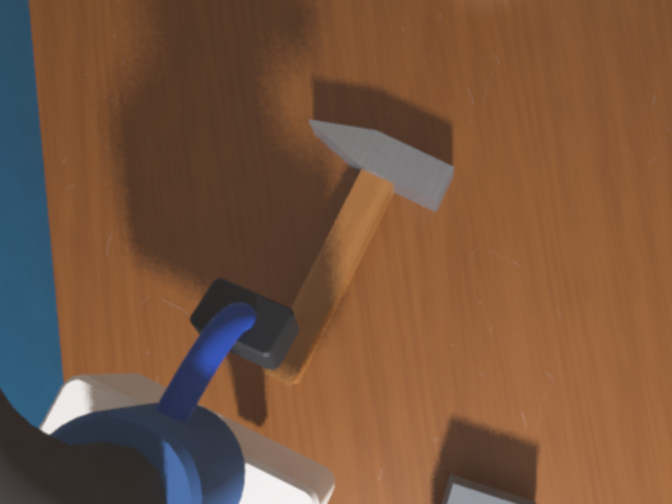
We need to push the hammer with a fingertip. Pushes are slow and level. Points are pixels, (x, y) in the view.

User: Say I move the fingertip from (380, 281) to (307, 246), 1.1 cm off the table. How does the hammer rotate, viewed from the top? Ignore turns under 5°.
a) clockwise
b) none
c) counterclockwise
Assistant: a
